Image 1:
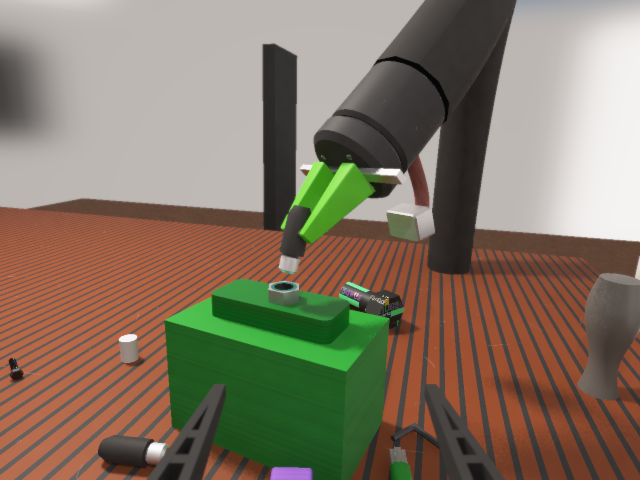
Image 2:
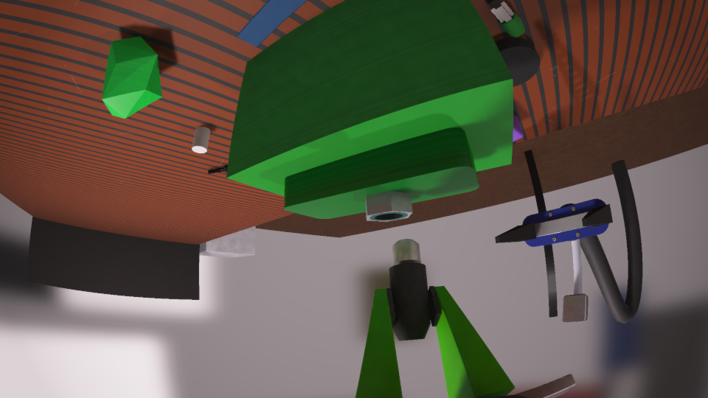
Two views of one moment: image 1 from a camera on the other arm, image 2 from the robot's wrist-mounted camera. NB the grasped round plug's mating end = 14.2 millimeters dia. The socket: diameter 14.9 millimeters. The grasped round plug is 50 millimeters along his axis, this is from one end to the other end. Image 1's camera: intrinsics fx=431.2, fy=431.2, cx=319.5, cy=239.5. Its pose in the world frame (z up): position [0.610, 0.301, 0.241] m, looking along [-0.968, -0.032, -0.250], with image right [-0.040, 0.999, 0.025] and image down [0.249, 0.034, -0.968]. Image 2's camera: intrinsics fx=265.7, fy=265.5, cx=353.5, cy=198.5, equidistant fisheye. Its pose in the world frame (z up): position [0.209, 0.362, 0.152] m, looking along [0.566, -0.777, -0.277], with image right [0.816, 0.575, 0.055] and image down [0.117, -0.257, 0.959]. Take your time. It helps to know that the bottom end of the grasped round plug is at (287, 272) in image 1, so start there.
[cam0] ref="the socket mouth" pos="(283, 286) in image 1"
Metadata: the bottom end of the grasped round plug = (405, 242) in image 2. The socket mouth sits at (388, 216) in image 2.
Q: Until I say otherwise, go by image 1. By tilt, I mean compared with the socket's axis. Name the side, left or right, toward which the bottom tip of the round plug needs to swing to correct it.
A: right

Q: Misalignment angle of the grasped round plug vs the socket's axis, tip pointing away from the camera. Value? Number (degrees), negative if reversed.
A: -10.4

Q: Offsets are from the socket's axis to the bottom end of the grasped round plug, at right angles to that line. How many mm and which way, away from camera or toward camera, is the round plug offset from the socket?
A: 7 mm toward the camera.

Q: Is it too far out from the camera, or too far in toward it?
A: Too far in toward the camera, 7 mm.
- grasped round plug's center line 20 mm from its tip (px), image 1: (293, 245)
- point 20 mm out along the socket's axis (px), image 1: (284, 261)
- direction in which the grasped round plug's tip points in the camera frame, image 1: [-0.22, 0.97, 0.05]
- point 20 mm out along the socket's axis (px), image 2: (391, 255)
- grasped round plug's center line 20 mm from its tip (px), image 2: (408, 279)
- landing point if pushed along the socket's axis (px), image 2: (402, 216)
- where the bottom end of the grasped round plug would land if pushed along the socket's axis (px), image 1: (287, 290)

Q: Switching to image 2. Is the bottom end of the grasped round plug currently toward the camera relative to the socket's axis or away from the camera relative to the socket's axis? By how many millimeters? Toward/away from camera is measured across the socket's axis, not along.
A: away, 3 mm
